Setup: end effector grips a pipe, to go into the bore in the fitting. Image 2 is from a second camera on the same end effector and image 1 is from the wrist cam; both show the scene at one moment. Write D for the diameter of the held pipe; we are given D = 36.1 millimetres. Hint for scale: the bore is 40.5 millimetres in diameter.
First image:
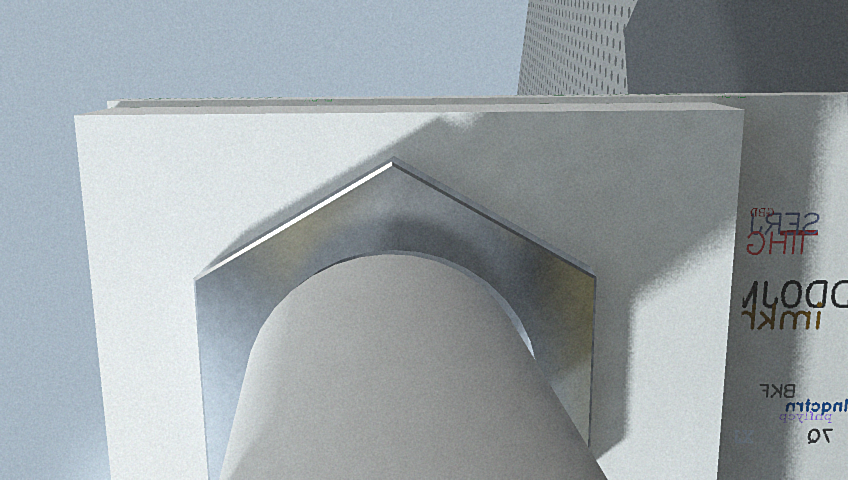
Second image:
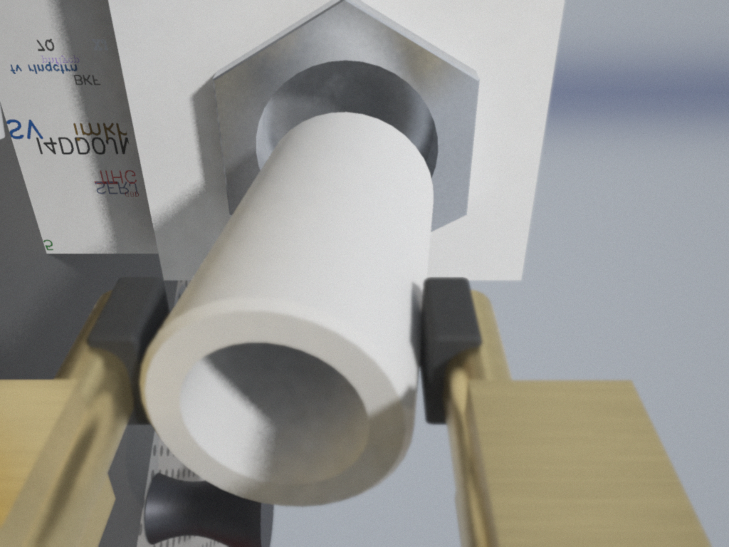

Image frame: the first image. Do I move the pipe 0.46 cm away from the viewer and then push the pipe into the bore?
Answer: Not yet. Tilt the pipe's tail end 7° to the left, pivoting on its leading end. Then make that move, and push it straight in.
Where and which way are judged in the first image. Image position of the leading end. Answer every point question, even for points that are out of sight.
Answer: [388, 390]
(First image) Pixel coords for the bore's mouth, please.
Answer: [395, 387]
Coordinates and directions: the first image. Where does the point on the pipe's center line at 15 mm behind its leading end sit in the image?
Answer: [397, 447]
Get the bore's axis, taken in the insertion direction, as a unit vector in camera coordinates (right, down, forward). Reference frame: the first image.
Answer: [0.02, -0.23, 0.97]
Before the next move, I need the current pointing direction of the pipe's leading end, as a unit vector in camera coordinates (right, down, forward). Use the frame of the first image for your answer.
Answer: [-0.11, -0.25, 0.96]
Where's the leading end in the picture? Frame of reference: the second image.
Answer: [347, 195]
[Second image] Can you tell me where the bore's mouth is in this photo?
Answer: [347, 151]
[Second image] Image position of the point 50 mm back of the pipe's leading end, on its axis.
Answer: [299, 340]
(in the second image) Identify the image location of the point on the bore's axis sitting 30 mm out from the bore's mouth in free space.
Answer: [343, 217]
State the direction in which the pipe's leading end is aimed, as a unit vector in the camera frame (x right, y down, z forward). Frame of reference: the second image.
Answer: [0.12, -0.53, 0.84]
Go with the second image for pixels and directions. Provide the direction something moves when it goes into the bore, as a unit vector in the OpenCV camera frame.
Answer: [0.00, -0.55, 0.83]
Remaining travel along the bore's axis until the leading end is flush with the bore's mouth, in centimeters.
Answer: 1.20 cm
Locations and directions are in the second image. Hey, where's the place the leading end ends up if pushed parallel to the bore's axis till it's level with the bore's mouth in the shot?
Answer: [348, 171]
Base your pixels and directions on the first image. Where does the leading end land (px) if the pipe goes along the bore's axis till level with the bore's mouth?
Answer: [393, 356]
